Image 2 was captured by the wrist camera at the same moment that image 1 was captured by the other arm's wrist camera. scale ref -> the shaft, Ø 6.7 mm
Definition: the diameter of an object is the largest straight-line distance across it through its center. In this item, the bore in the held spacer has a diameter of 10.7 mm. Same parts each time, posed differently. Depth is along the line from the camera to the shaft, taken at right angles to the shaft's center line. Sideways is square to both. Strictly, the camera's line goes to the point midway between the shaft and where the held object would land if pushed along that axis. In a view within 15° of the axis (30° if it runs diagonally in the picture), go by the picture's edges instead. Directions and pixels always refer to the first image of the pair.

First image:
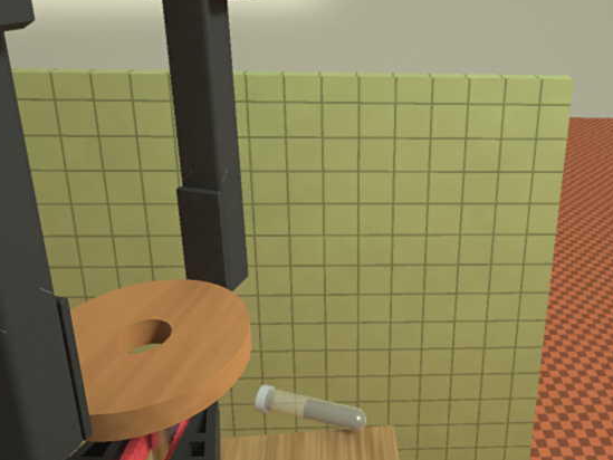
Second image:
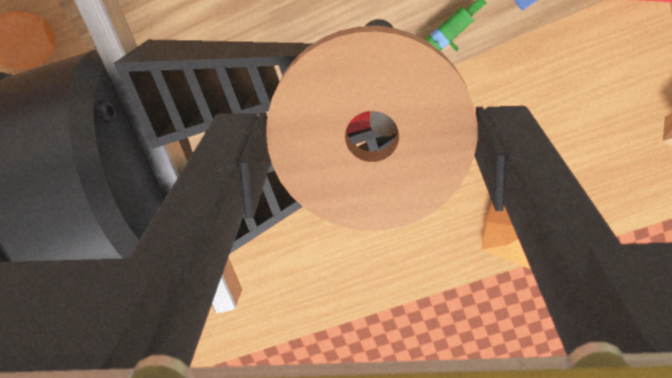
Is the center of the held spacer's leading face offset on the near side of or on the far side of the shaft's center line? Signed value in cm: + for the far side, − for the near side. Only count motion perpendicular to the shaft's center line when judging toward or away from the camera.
-0.2
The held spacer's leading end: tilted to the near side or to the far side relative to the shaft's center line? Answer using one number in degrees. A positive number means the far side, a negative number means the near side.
0
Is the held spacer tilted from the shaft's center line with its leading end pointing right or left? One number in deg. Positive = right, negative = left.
0
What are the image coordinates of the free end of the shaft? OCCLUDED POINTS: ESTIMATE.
(156, 361)

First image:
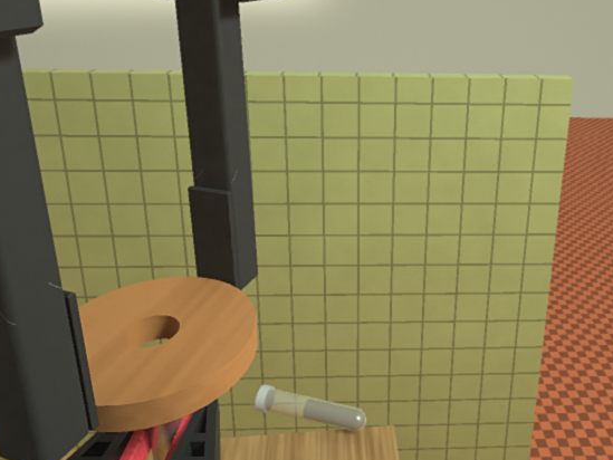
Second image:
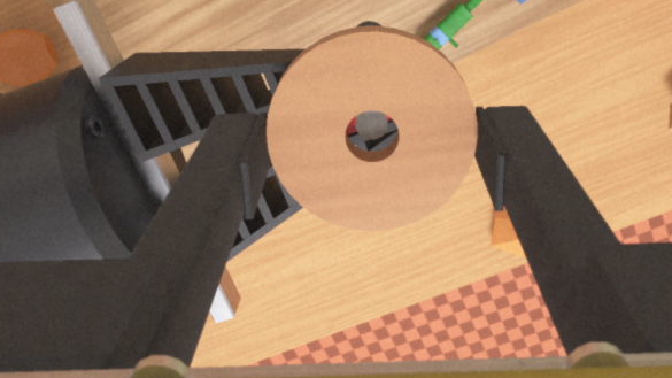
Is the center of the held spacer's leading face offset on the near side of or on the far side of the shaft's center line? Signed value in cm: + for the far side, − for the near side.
0.0
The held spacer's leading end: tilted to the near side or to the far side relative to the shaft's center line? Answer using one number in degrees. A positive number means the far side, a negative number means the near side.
0
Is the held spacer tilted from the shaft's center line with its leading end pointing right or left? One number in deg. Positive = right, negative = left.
0
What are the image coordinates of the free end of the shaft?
(156, 361)

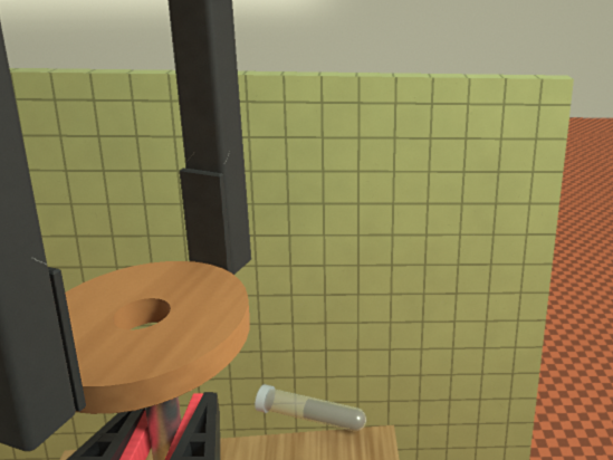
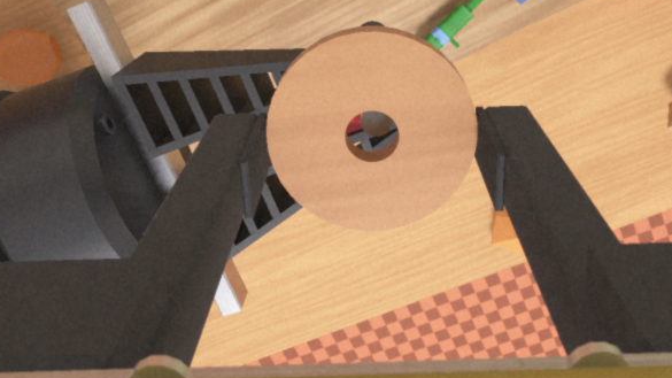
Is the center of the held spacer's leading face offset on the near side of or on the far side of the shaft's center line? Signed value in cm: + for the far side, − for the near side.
0.0
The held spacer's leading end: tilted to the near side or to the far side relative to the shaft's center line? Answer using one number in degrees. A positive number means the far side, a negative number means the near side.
0
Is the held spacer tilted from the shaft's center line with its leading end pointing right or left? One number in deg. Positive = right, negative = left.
0
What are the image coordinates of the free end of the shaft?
(156, 361)
